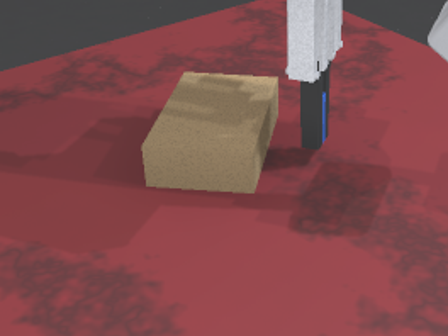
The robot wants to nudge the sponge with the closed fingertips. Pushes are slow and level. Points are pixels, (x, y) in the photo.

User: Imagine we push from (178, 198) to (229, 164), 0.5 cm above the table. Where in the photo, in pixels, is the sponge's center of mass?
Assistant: (216, 128)

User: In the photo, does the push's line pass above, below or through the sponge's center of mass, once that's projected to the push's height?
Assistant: Below it

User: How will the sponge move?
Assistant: It slides, and turns counterclockwise by about 15° (seen from above).
